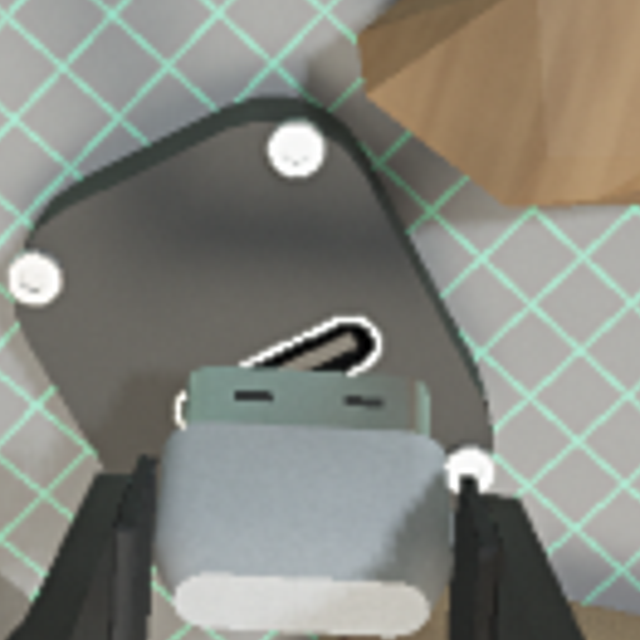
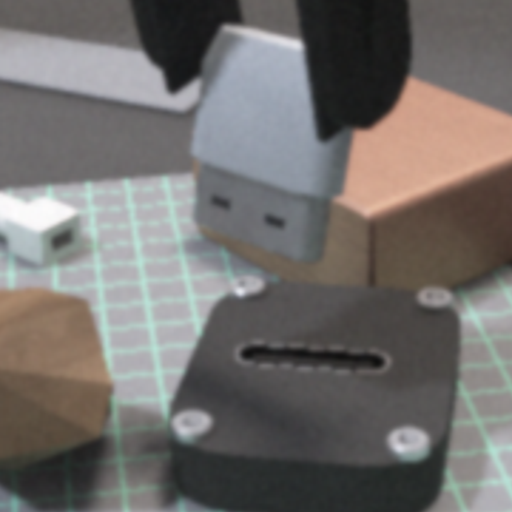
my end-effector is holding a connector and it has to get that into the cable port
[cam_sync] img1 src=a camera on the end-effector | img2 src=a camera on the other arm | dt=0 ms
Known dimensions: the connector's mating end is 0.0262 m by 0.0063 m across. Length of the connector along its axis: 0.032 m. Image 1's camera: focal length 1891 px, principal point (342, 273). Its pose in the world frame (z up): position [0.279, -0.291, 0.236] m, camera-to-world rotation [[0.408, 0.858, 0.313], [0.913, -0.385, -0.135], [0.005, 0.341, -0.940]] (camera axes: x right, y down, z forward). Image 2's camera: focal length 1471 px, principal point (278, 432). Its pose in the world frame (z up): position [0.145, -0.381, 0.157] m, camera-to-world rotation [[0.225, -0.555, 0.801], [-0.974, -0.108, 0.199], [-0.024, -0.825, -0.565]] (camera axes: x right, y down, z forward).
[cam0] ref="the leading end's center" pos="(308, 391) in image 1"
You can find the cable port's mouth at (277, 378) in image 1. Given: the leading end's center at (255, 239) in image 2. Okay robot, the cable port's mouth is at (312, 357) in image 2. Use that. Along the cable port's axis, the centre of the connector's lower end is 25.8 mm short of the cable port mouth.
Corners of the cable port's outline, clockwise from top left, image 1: (171, 401), (360, 311), (384, 355), (196, 443)

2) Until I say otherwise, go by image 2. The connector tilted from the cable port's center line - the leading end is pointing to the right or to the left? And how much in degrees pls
10 degrees left

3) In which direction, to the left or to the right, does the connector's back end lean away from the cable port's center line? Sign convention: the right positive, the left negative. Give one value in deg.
10
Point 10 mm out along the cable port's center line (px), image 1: (274, 411)

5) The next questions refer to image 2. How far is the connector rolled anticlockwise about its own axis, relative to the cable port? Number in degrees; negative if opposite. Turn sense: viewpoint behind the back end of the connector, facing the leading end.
-31

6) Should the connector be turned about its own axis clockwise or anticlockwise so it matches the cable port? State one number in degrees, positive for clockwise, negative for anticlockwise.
-31
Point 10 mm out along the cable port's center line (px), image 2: (311, 308)
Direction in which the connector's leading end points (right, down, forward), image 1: [0.00, -0.59, 0.81]
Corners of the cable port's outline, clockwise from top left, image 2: (242, 343), (388, 353), (384, 373), (235, 362)
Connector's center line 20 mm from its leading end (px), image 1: (304, 519)
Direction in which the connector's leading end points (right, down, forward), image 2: [-0.15, 0.92, 0.37]

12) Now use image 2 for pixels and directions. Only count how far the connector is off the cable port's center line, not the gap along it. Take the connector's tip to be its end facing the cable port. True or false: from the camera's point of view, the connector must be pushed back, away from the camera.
True

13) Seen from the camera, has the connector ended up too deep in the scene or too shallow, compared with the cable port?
Too shallow

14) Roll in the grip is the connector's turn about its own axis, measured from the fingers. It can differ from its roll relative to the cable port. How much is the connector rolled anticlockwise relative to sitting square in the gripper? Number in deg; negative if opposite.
0
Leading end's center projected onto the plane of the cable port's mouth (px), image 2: (260, 374)
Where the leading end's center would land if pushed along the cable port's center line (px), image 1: (310, 306)

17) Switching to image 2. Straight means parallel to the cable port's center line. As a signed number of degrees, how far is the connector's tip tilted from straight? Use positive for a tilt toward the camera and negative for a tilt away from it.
+12°

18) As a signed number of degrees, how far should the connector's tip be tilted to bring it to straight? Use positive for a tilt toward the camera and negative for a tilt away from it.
-12°
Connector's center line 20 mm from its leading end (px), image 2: (274, 117)

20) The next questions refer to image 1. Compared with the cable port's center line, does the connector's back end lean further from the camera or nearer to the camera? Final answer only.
Further
